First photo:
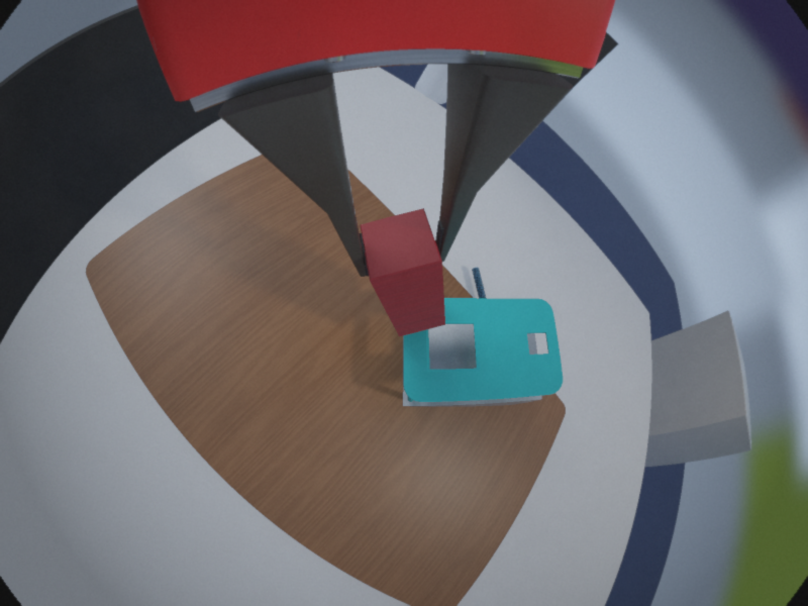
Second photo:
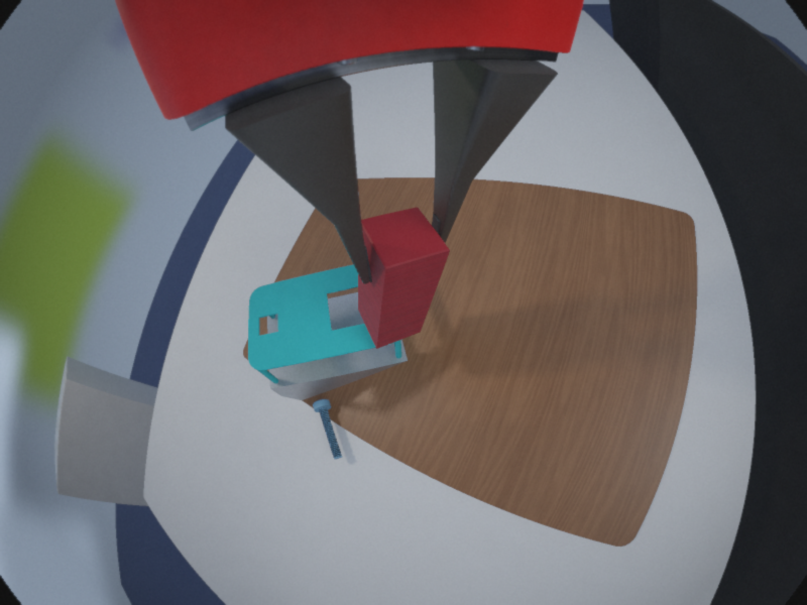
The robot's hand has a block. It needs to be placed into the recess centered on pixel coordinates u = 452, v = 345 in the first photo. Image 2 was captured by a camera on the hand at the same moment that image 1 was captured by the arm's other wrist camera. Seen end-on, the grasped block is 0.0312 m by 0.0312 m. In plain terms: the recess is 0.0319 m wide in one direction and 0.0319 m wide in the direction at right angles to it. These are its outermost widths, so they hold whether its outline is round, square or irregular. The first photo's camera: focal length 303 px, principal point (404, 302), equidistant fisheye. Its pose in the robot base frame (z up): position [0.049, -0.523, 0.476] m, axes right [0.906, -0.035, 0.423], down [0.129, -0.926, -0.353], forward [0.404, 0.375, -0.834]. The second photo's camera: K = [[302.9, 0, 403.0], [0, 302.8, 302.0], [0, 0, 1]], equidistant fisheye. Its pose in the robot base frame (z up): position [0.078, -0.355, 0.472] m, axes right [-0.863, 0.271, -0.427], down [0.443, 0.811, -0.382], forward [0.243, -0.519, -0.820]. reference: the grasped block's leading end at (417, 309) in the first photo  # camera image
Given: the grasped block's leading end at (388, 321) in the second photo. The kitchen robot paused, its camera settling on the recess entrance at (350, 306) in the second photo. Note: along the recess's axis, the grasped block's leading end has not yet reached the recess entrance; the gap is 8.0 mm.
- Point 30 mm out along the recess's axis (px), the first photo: (460, 332)
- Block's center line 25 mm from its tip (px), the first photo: (412, 294)
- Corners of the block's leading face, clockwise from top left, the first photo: (391, 296), (433, 285), (444, 324), (400, 335)
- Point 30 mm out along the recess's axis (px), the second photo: (342, 282)
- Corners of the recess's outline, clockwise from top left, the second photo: (326, 292), (367, 283), (375, 320), (331, 330)
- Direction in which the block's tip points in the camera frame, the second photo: [-0.12, 0.54, 0.83]
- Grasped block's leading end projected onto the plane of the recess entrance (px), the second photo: (389, 326)
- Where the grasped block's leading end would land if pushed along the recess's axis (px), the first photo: (416, 314)
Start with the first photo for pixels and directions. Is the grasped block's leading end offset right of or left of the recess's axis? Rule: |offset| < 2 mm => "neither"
Left
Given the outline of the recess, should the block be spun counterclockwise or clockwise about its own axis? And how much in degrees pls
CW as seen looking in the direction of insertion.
12.3 deg clockwise
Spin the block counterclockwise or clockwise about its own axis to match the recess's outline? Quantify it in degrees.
12.3 deg clockwise
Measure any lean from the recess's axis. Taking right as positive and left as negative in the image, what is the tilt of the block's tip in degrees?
7.9°
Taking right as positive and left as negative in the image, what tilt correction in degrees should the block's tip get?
-7.9°
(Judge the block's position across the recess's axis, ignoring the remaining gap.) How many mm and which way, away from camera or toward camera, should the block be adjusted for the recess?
14 mm toward the camera.
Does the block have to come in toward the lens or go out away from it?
in
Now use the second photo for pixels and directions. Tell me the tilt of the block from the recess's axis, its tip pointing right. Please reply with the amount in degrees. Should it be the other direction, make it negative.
-8.1
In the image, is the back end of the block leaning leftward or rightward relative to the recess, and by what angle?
Rightward, 8.1°
